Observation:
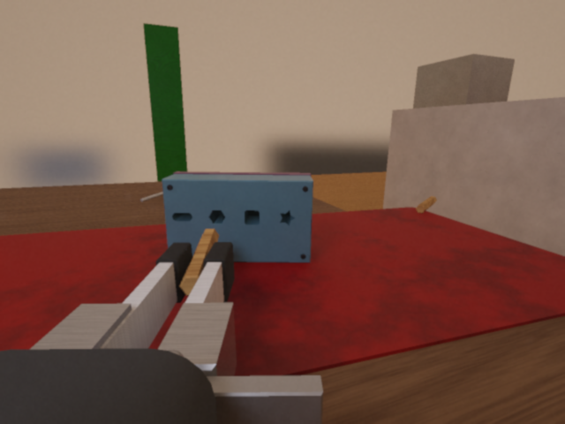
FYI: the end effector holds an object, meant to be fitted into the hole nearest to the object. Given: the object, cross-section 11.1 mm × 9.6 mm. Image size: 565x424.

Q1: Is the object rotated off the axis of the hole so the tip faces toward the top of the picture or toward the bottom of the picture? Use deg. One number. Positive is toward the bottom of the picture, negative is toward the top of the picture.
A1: 0

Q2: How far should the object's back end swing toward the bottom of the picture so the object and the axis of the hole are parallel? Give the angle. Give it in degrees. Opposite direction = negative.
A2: 0

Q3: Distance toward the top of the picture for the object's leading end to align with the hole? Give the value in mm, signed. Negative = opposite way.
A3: 6.1

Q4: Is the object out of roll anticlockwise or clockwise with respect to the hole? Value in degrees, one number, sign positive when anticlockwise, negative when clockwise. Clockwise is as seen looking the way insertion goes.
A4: 1

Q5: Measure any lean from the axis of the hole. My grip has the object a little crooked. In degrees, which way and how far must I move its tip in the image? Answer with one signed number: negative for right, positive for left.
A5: -5°

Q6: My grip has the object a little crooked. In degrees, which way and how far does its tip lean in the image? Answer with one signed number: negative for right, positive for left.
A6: 5°
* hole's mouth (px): [217, 217]
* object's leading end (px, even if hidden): [210, 235]
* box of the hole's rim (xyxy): [209, 210, 224, 224]
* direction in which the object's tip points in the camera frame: [-0.09, -0.26, 0.96]
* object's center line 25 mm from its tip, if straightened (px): [201, 249]
